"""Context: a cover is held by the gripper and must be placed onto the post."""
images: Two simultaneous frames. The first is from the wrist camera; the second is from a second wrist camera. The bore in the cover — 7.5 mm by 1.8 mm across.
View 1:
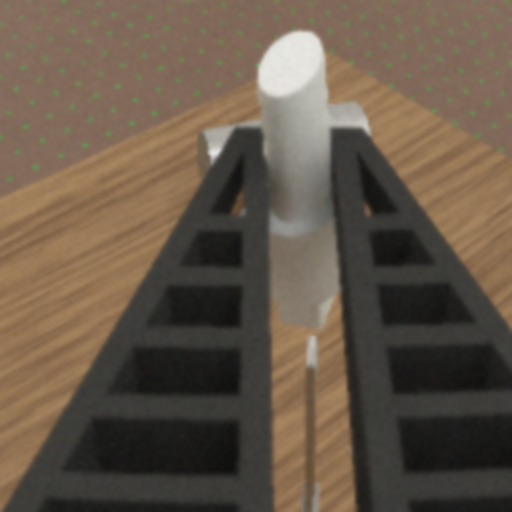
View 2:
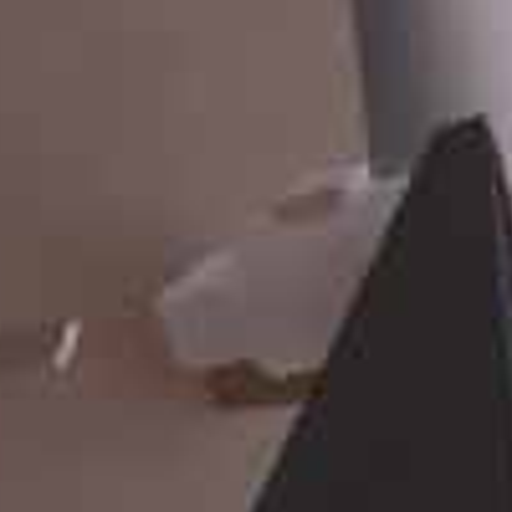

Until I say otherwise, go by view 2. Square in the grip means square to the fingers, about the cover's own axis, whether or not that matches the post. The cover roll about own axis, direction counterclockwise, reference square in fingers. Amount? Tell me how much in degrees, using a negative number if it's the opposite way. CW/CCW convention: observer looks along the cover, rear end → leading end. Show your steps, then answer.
Across its leading end, its midline runs from (177, 279) to (204, 348)
Square in the fingers, that would run from (173, 285) to (208, 341)
So it's rolled about 19° clockwise
Answer: -19
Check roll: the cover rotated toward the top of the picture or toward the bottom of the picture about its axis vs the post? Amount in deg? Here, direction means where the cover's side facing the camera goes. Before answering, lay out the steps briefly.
Across its leading end, its midline runs from (177, 279) to (204, 348)
Matched to the post, that would run from (174, 283) to (207, 343)
So it's rolled about 14° toward the top of the picture
Answer: Up, 14 degrees
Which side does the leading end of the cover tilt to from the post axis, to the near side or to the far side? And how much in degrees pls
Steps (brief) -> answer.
If it were straight, the cover would be seen about 70° from end-on
It's seen about 62° from end-on
Its rear end leans 70 - 62 = 8° to the near side, so its leading end points to the far side
Answer: Far side, 8 degrees
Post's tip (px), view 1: (311, 349)
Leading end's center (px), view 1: (312, 296)
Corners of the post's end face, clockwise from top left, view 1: (308, 333), (317, 334), (315, 366), (305, 366)
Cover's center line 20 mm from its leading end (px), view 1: (303, 206)
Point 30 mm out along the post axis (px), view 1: (312, 206)
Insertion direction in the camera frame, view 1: [0.02, 0.87, 0.49]
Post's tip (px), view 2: (71, 343)
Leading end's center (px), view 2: (191, 313)
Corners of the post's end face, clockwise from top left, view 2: (76, 315), (82, 327), (65, 371), (58, 358)
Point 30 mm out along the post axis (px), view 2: (380, 265)
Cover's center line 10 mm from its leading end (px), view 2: (290, 289)
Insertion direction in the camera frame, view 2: [-0.94, 0.28, 0.19]
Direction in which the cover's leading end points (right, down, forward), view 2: [-0.91, 0.28, 0.31]
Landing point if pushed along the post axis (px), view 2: (71, 343)
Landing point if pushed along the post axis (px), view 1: (311, 349)
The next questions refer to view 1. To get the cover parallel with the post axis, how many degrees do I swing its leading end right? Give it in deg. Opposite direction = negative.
-4
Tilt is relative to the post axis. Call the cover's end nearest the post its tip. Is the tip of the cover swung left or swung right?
It's swung right.
